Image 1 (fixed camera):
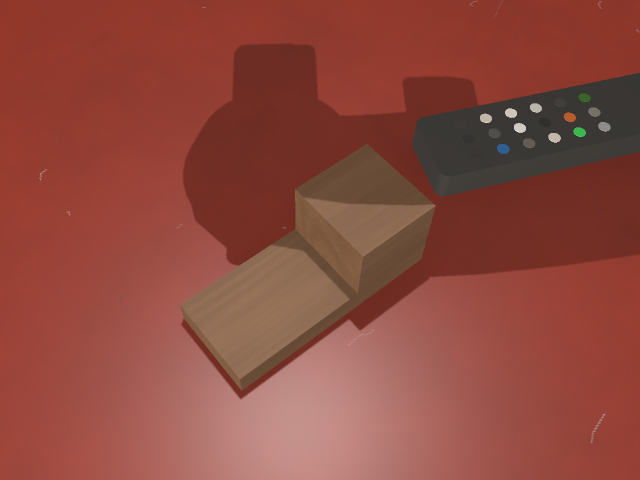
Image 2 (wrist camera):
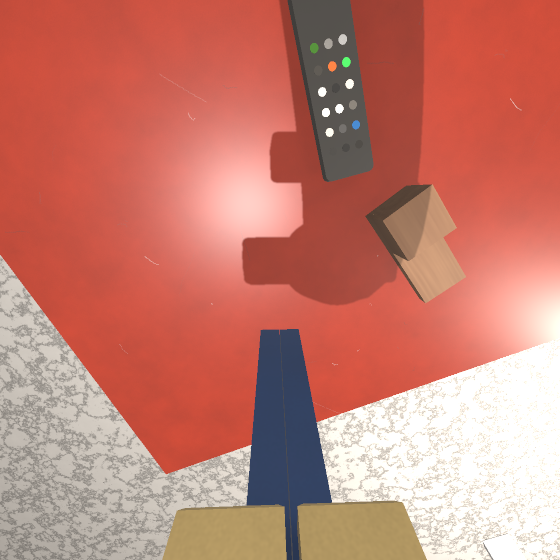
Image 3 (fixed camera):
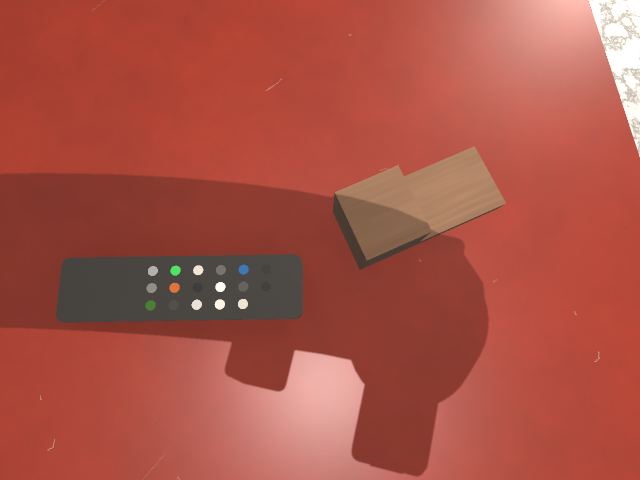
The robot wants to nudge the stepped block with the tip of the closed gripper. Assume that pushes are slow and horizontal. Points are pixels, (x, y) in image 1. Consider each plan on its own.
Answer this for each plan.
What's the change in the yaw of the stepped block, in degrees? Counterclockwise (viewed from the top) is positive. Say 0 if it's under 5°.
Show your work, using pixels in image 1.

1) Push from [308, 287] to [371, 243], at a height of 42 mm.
Center of mass: [333, 250]
Looking along the push, its line passes 19 mm right of the center of mass.
Pushing on the right turns it counterclockwise.
Answer: 24

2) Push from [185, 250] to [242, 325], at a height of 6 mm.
Center of mass: [333, 250]
Looking along the push, its line passes 57 mm right of the center of mass.
Pushing on the right turns it counterclockwise.
Answer: 27

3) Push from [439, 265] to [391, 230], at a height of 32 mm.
Center of mass: [333, 250]
Looking along the push, its line passes 21 mm right of the center of mass.
Pushing on the right turns it counterclockwise.
Answer: 15

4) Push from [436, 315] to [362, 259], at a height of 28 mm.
Center of mass: [333, 250]
Looking along the push, its line passes 1 mm right of the center of mass.
That leaves almost no lever to turn it.
Answer: 0

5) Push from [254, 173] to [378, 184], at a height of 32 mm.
Center of mass: [333, 250]
Looking along the push, its line passes 34 mm left of the center of mass.
Pushing on the left turns it clockwise.
Answer: -23

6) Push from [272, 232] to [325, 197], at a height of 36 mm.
Center of mass: [333, 250]
Looking along the push, its line passes 18 mm left of the center of mass.
Pushing on the left turns it clockwise.
Answer: -27
